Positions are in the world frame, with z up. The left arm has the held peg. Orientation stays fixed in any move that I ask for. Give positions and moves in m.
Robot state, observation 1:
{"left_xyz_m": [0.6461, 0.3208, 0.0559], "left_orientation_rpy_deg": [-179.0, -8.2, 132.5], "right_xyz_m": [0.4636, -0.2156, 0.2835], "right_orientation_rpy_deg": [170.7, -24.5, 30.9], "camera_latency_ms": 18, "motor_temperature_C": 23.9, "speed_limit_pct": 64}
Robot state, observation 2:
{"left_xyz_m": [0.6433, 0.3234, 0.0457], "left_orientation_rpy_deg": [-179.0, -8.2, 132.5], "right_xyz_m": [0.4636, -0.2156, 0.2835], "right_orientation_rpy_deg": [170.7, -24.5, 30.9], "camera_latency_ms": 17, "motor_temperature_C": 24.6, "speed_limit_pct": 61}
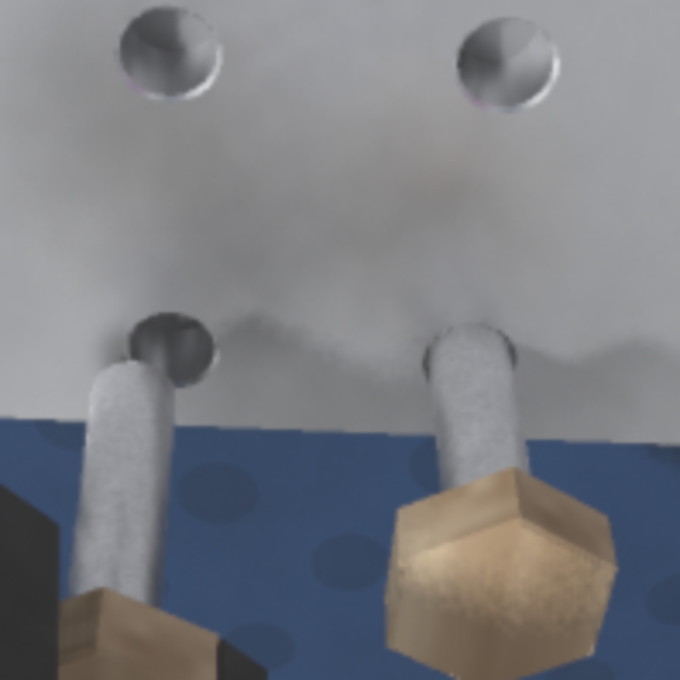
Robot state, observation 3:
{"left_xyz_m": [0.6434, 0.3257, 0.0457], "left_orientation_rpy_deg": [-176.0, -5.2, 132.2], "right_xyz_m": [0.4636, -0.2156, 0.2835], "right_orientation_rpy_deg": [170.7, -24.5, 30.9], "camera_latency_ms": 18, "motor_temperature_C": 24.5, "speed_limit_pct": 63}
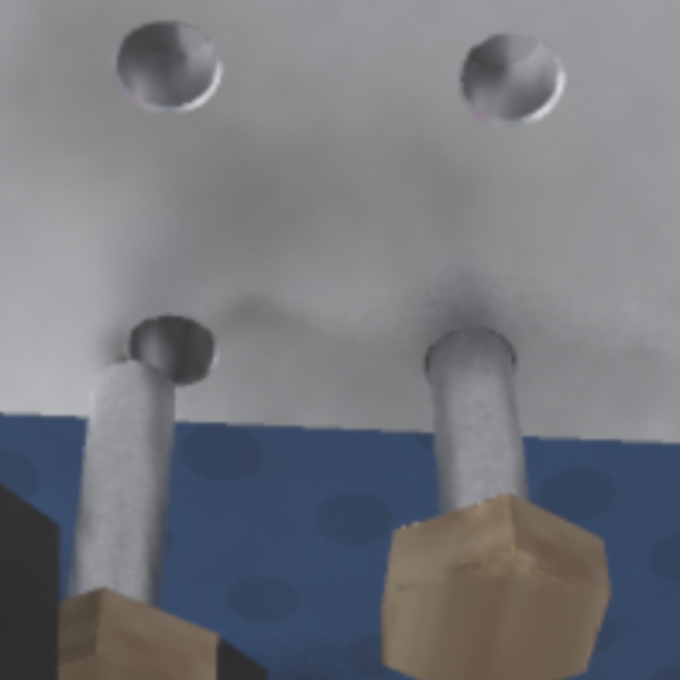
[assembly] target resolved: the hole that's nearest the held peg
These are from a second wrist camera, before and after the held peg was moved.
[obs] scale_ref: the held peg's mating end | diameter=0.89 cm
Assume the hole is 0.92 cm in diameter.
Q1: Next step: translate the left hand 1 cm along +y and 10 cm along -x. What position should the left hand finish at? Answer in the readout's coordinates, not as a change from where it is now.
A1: [0.5434, 0.3357, 0.0457]
